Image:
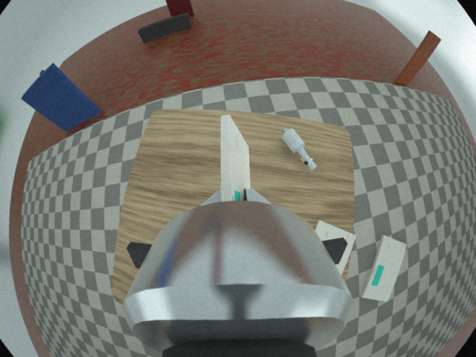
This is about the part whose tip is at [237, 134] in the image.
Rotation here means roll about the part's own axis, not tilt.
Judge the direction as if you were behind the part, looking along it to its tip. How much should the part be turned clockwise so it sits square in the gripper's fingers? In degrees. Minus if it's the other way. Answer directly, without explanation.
+14
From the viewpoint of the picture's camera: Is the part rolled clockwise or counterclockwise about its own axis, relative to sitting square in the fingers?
counterclockwise
